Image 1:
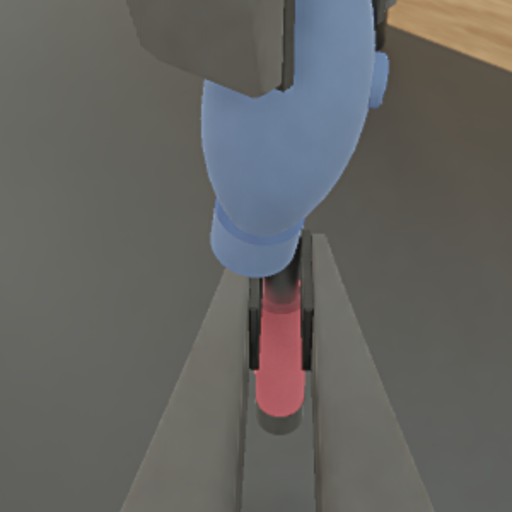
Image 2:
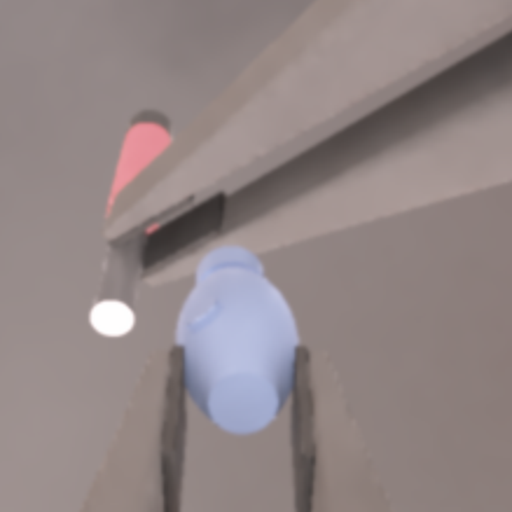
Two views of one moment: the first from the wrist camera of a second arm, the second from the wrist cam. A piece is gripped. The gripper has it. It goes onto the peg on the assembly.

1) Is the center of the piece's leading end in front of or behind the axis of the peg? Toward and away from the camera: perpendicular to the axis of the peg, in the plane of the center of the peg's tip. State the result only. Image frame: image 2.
In front
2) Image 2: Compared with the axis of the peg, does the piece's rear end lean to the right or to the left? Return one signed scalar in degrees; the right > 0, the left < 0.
1
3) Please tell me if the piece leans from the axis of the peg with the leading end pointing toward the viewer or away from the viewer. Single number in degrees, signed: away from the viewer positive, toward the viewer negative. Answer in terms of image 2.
13
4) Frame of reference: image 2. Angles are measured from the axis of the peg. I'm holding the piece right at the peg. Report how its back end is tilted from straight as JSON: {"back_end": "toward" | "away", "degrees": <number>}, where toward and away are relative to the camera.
{"back_end": "toward", "degrees": 13}
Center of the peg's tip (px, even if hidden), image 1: x=283, y=150
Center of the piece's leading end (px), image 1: x=253, y=241
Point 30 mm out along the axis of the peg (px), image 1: x=285, y=4
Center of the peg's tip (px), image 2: x=112, y=318
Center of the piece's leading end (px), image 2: x=230, y=277
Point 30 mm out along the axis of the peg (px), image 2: x=91, y=420
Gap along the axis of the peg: 1.9 mm
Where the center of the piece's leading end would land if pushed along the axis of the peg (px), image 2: x=230, y=272
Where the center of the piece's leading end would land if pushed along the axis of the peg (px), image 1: x=253, y=249
